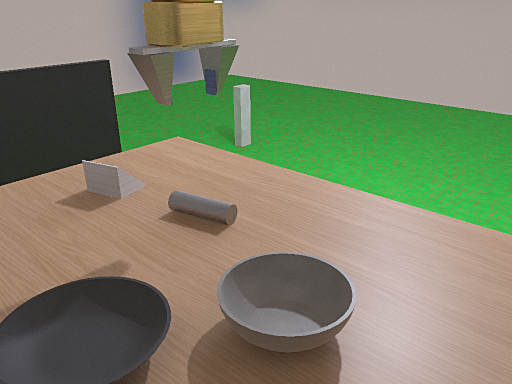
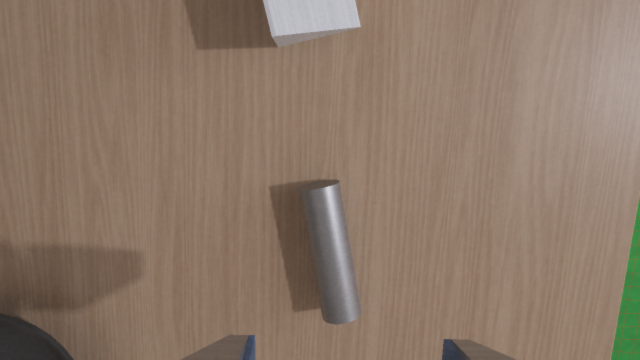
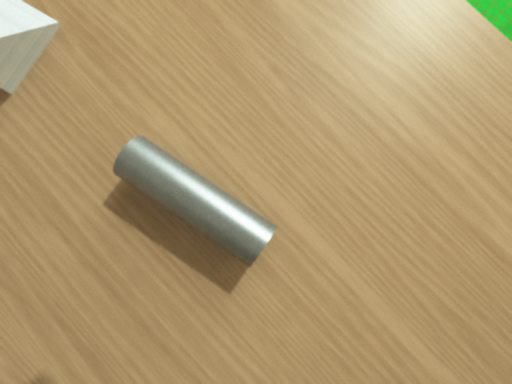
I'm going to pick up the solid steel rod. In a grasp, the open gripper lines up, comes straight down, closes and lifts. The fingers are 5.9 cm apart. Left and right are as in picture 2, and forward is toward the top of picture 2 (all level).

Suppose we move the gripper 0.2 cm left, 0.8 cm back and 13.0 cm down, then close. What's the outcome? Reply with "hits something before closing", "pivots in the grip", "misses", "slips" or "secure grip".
secure grip
